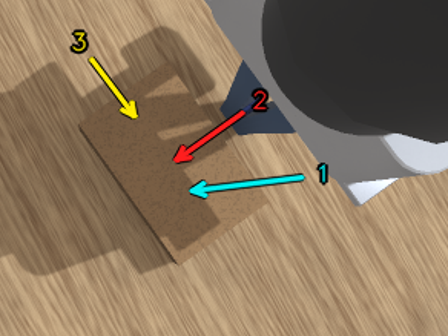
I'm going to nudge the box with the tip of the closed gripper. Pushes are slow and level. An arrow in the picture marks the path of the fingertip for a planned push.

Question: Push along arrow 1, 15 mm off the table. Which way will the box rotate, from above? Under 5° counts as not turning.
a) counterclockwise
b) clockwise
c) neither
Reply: b
